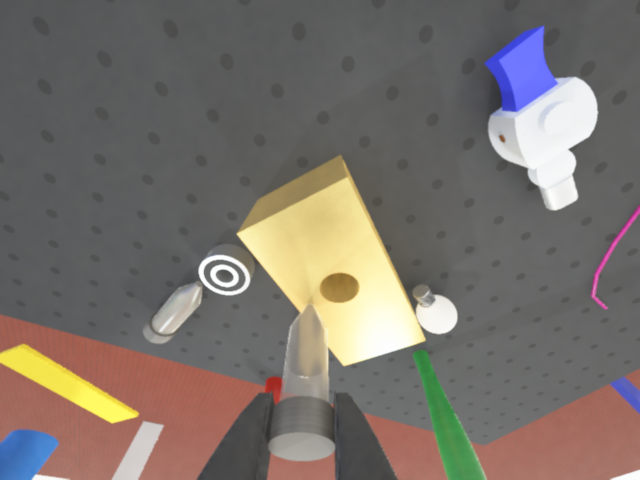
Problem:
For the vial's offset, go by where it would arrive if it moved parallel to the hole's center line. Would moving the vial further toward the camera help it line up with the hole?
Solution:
Yes

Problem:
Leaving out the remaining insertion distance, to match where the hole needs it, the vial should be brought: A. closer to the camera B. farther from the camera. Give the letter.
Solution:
A

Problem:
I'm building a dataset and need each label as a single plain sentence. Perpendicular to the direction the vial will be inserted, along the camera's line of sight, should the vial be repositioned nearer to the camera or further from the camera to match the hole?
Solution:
It should be repositioned nearer to the camera.

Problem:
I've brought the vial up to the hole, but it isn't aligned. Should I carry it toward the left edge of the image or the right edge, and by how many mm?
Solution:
The right edge, 16.2 mm

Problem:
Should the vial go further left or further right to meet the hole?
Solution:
right

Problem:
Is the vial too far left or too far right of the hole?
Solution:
left
